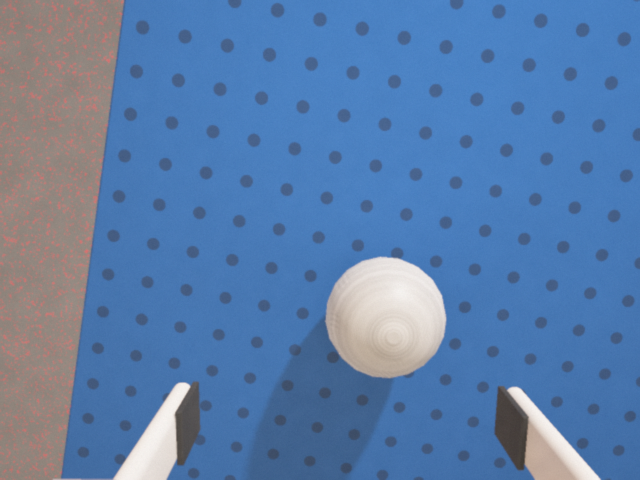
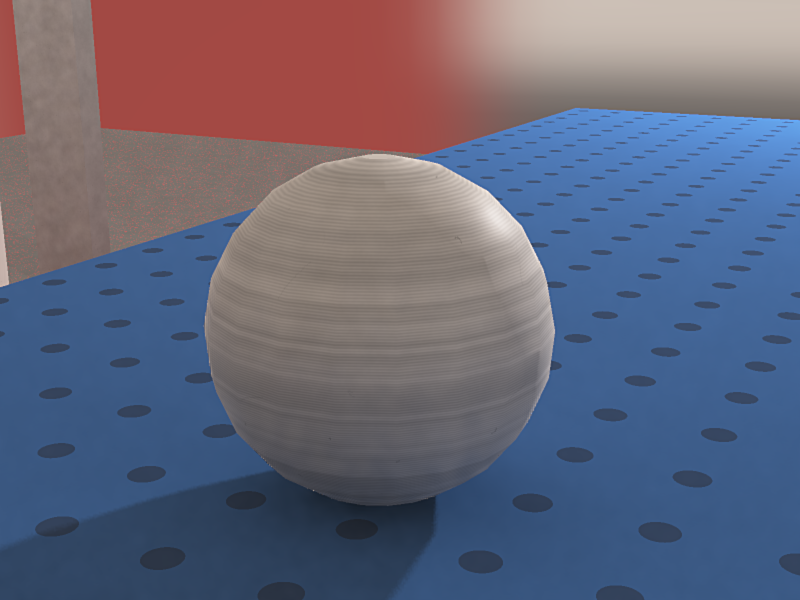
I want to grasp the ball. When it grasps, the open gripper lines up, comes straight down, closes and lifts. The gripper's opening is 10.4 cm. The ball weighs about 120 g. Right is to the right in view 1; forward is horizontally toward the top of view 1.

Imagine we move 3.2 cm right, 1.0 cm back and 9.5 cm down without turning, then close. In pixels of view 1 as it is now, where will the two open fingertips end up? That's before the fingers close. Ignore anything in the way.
(302, 335) and (490, 338)

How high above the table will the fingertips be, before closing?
7.1 cm

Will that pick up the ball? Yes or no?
No

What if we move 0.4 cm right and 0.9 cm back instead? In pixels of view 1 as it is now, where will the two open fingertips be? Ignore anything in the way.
(213, 429) and (506, 433)

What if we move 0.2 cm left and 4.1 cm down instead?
(219, 358) and (457, 361)

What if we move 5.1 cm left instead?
(56, 405) and (351, 409)

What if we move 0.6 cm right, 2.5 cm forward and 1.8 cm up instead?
(201, 358) and (542, 363)

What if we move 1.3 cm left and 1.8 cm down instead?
(178, 381) and (445, 385)
